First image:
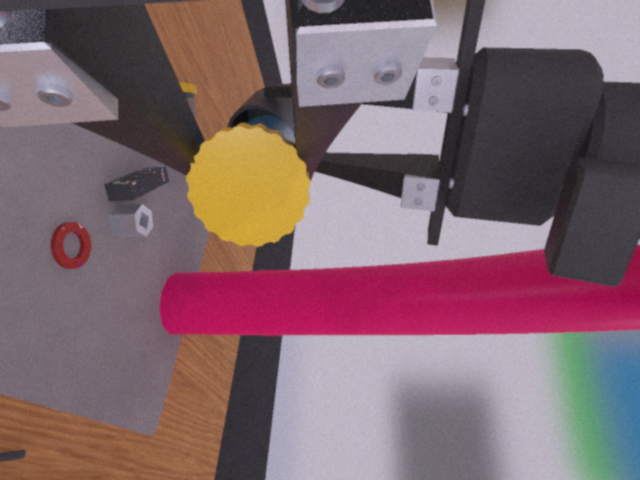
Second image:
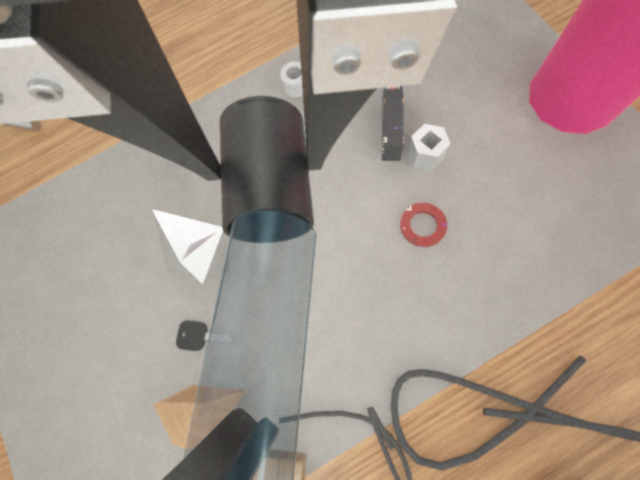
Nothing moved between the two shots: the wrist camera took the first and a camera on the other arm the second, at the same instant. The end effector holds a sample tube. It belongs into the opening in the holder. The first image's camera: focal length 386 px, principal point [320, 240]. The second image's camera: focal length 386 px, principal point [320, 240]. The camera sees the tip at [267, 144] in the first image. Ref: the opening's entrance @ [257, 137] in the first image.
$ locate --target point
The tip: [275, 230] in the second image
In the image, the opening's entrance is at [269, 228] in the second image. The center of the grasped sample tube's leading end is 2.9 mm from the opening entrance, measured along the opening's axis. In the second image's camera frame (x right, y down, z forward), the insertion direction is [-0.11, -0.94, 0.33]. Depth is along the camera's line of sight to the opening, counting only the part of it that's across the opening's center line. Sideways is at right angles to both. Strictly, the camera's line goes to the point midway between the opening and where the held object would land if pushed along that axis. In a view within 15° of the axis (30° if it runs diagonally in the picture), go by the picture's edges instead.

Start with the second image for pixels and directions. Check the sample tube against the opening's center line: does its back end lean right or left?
left
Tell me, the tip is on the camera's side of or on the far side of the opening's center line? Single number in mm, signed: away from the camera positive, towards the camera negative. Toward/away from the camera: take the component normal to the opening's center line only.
-5.4
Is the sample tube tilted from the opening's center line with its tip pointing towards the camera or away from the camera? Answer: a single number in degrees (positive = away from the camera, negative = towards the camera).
+7
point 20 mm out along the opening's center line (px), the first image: [248, 151]
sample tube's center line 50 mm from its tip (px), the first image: [259, 164]
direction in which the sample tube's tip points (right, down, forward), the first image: [-0.07, -0.37, 0.93]
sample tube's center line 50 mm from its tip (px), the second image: [250, 395]
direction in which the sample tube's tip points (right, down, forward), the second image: [0.08, -0.89, 0.45]
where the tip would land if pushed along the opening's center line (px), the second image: [274, 222]
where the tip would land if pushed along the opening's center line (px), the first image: [268, 142]
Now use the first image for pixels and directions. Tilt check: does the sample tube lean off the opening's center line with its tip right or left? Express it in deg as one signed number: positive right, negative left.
-1
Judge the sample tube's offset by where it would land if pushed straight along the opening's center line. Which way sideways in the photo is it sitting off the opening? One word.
right
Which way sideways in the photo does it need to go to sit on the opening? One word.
left
